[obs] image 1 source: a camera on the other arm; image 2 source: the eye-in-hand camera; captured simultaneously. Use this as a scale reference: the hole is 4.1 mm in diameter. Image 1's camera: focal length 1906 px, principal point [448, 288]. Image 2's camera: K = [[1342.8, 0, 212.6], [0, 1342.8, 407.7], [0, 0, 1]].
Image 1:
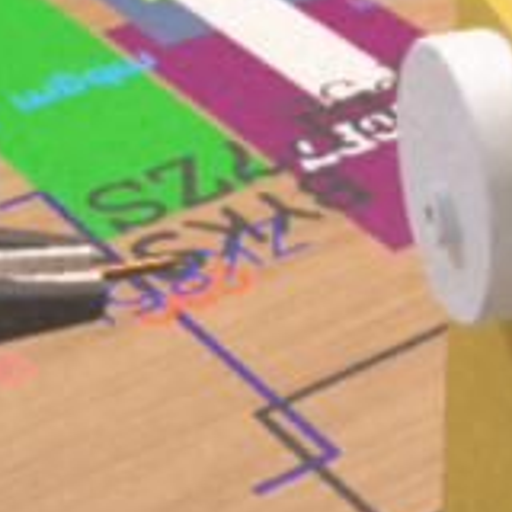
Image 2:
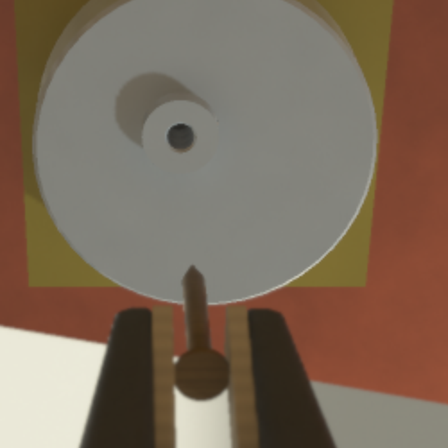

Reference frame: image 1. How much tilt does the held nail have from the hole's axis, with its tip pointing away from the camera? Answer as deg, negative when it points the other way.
0
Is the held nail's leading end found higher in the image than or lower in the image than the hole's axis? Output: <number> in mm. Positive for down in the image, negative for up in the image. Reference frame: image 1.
0
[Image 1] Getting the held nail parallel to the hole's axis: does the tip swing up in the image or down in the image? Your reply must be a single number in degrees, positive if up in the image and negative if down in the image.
0
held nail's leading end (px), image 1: [188, 259]
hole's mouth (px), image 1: [429, 216]
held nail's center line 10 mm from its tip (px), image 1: [131, 269]
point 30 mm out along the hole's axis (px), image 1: [268, 244]
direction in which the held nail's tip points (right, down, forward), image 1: [0.95, -0.17, 0.28]
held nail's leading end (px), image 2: [192, 266]
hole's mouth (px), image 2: [180, 137]
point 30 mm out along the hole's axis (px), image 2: [187, 220]
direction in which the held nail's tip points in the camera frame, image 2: [-0.05, -0.53, 0.85]
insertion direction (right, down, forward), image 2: [-0.05, -0.53, 0.85]
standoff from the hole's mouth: 44 mm
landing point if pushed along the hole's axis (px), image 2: [180, 134]
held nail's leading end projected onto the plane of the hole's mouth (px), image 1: [429, 218]
